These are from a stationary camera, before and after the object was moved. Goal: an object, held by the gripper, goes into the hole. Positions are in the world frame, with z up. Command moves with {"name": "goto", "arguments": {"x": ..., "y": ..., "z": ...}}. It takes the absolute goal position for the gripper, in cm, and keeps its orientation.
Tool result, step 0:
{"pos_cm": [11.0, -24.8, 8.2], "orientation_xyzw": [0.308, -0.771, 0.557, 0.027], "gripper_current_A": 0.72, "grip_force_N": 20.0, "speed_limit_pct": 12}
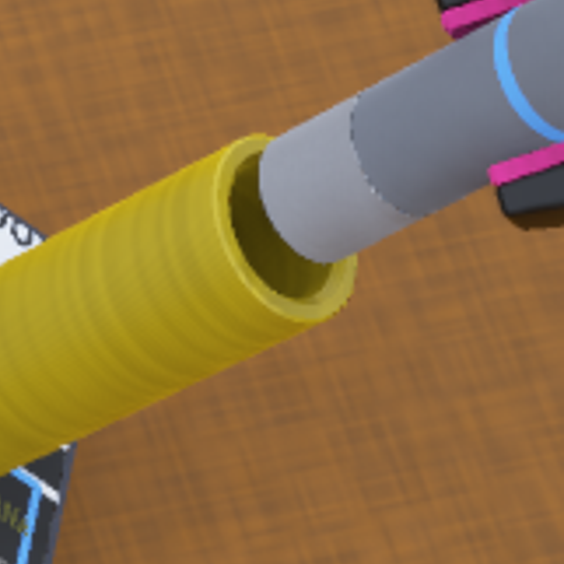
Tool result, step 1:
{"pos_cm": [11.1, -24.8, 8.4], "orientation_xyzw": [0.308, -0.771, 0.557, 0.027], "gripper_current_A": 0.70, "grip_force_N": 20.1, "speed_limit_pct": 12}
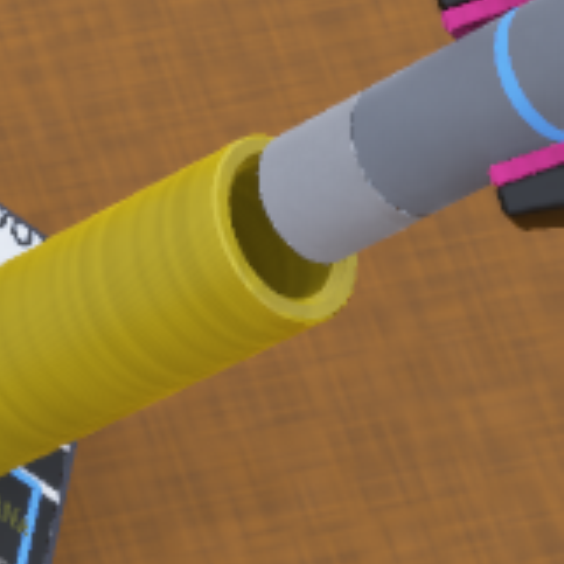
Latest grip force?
20.1 N
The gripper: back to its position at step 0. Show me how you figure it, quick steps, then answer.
Now at [11.1, -24.8, 8.4]
Move by [-0.1, 0.0, -0.2]
x: 11.1 - 0.1 = 11.0
y: -24.8 + 0.0 = -24.8
z: 8.4 - 0.2 = 8.2
Answer: {"name": "goto", "arguments": {"x": 11.0, "y": -24.8, "z": 8.2}}
